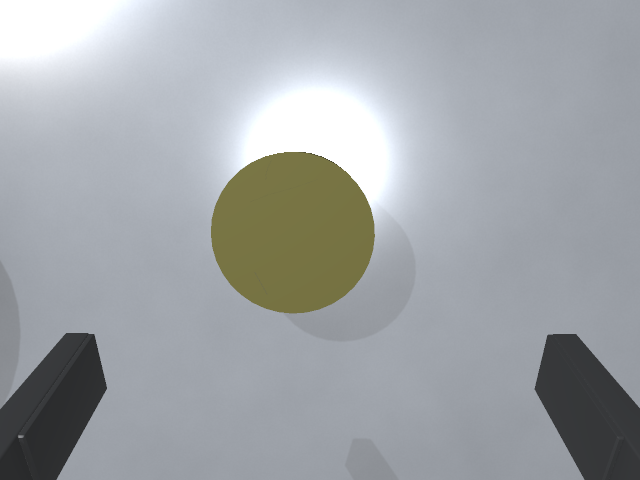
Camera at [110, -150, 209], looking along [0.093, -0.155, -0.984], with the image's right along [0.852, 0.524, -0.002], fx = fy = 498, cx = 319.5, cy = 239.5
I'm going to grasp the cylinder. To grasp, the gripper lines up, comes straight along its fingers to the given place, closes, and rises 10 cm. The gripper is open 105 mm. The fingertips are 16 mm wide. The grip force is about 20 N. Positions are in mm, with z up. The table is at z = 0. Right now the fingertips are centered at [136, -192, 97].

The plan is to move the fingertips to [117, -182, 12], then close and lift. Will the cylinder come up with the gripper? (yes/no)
yes

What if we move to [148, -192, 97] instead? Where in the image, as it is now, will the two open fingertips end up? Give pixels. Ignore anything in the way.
[142, 384] and [577, 385]

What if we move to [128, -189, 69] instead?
[124, 298] and [481, 298]

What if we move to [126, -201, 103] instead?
[34, 377] and [492, 378]

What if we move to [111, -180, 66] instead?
[89, 238] and [448, 238]
